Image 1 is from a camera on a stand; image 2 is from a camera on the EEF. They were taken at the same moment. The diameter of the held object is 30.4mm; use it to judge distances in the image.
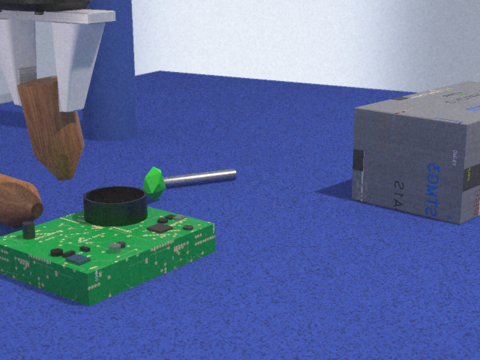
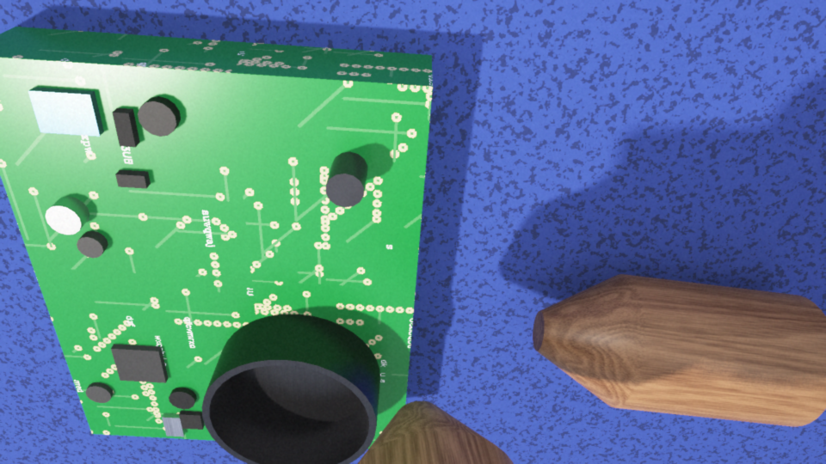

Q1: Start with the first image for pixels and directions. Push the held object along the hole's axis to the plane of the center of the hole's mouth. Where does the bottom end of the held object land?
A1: (66, 192)
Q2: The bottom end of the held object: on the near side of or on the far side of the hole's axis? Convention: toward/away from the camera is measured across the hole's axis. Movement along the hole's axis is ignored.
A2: far side
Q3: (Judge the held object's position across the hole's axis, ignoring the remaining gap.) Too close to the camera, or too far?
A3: Too far.
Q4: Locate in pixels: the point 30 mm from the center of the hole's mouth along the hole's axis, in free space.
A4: (113, 145)
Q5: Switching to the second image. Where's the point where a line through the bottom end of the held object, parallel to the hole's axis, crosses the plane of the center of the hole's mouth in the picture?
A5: (418, 384)
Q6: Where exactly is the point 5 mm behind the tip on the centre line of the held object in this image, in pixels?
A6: (421, 437)
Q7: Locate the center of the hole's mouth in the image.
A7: (289, 421)
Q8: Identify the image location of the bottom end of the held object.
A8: (418, 418)
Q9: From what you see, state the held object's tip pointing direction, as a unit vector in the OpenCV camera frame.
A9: [-0.11, -0.46, 0.88]
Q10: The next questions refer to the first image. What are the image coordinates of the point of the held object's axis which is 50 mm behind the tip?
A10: (47, 97)
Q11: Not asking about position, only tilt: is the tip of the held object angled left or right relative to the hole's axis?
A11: right
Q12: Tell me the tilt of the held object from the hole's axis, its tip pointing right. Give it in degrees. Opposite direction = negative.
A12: +9.3
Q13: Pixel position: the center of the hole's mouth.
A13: (115, 194)
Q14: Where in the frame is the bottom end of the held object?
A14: (66, 178)
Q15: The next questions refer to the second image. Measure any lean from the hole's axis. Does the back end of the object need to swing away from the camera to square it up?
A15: Yes
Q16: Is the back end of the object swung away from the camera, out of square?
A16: No
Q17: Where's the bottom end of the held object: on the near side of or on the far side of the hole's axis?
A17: near side
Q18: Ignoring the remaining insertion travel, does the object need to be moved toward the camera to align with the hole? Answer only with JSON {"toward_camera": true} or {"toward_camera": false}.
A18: {"toward_camera": false}
